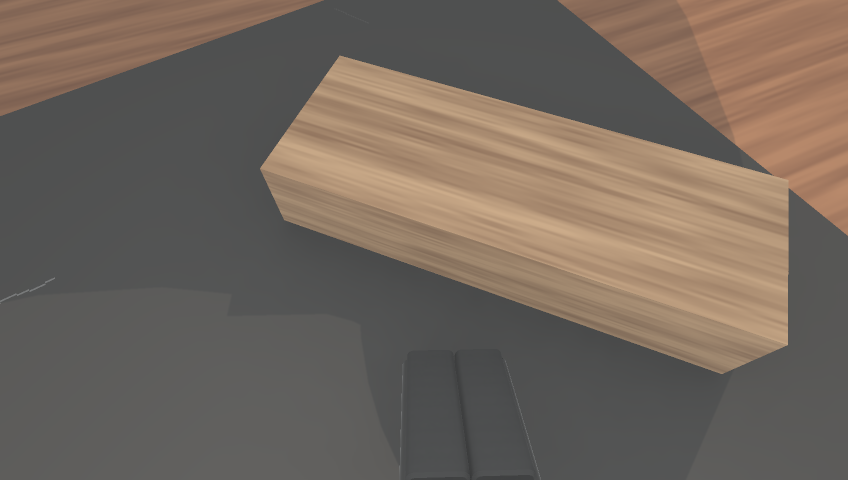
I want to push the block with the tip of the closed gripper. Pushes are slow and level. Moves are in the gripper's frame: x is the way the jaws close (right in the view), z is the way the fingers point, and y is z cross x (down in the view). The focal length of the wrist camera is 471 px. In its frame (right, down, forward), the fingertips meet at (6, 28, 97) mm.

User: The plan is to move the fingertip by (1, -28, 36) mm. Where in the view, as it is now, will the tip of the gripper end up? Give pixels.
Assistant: (448, 191)

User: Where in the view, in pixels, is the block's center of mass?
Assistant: (515, 201)

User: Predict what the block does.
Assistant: It slides, and turns clockwise by about 20° (seen from above).
